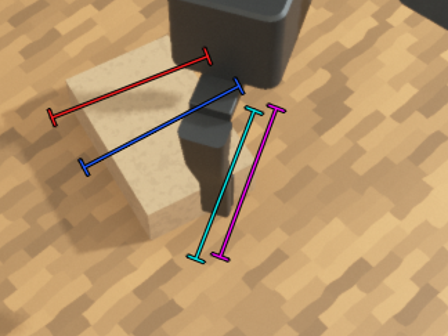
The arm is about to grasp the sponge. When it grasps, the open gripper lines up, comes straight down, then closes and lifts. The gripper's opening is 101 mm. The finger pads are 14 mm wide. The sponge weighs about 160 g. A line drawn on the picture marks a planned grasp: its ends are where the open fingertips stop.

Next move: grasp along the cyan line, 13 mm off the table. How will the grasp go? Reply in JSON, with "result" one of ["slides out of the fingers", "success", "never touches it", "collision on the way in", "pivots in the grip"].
{"result": "slides out of the fingers"}
